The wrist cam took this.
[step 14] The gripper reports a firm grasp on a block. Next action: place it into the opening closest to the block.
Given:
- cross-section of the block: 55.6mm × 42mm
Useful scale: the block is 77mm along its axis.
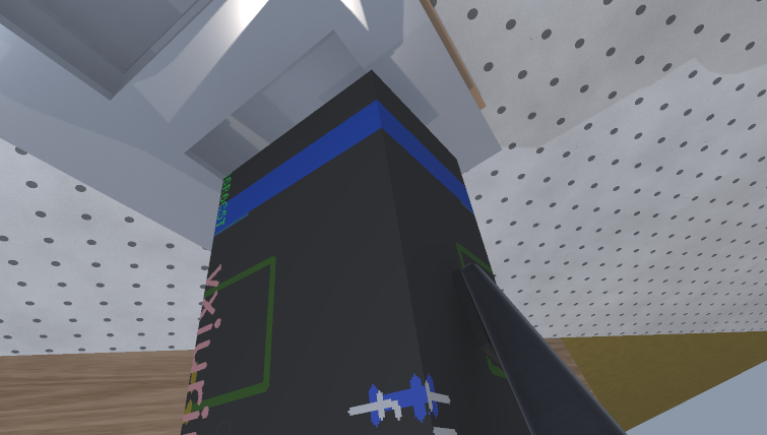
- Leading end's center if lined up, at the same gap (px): (307, 168)
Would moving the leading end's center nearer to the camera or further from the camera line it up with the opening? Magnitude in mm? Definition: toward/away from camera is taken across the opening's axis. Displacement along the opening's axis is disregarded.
2.4 mm nearer
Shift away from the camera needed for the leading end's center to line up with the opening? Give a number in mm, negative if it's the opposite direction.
-2.4
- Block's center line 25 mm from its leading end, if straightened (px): (355, 229)
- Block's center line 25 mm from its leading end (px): (345, 240)
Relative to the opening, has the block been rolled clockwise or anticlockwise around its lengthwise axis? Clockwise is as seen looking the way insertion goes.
Anticlockwise
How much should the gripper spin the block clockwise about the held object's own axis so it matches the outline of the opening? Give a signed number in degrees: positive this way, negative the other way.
+5.2
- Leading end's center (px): (340, 167)
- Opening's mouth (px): (303, 143)
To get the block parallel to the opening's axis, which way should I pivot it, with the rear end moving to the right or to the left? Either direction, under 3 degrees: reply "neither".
Right
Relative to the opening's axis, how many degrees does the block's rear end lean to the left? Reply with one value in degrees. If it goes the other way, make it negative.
+7.3
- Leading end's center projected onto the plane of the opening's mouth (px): (333, 143)
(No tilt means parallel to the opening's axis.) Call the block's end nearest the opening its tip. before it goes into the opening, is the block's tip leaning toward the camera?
yes
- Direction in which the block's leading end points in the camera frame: [-0.06, -0.79, 0.61]
